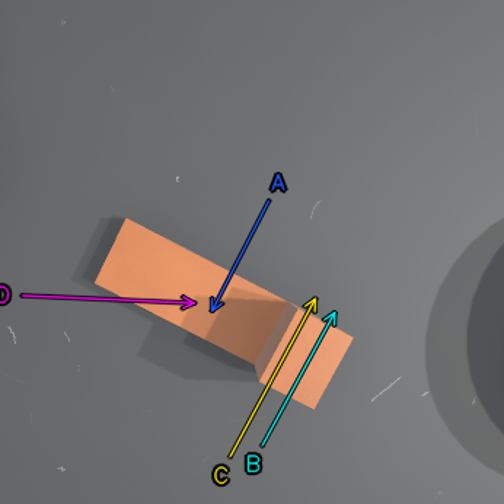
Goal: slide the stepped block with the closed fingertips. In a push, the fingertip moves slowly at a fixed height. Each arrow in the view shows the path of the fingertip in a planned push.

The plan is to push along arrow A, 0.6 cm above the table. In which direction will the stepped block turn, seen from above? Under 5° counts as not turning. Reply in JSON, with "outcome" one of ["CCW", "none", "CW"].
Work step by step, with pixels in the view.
The push goes from (269, 200) to (211, 310).
In the view, it goes mostly down.
The center of mass is at (249, 323).
The push's line passes left of the center of mass.
Pushing down, left of the center of mass, turns it counterclockwise.
Answer: {"outcome": "CCW"}
